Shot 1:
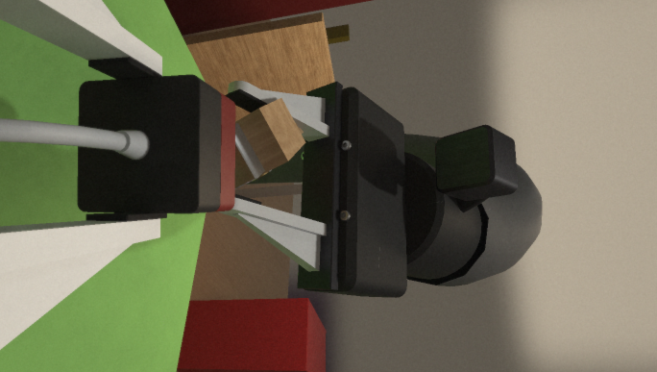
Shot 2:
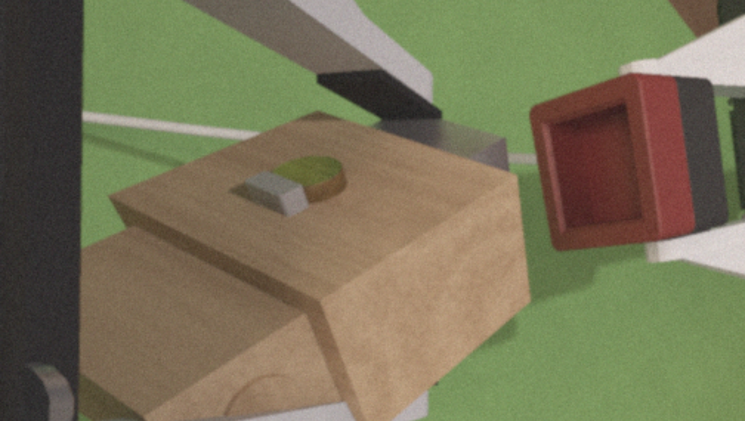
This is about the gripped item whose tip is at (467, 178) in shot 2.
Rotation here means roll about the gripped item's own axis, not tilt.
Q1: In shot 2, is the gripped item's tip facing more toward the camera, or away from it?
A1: Away
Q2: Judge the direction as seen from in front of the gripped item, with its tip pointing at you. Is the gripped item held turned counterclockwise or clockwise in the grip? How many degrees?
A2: Counterclockwise, 24 deg
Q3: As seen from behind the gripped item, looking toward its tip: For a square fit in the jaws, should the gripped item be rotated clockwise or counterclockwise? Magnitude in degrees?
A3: Counterclockwise, 24 deg
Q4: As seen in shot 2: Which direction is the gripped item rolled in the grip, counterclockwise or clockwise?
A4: Clockwise
